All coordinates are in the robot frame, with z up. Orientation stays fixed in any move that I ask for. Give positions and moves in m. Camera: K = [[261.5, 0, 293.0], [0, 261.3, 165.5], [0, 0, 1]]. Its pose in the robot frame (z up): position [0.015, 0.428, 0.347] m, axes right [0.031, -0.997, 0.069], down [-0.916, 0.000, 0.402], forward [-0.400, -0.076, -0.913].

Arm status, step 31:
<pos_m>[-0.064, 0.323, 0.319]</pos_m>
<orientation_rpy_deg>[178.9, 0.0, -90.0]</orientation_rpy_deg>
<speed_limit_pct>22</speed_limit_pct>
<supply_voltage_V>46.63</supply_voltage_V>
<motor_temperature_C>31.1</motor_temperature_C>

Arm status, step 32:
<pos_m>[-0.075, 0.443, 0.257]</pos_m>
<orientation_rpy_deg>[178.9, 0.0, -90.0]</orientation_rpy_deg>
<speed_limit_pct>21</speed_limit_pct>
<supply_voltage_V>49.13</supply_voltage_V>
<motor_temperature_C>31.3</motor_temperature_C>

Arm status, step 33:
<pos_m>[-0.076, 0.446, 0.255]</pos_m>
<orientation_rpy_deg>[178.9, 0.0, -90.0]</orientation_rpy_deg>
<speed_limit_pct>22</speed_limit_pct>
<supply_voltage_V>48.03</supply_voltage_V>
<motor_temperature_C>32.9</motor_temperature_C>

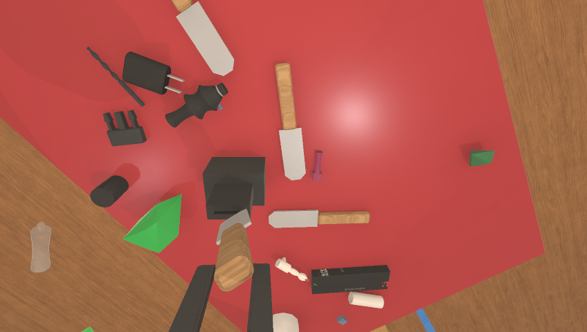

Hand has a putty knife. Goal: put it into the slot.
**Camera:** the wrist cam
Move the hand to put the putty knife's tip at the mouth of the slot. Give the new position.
[-0.075, 0.452, 0.251]
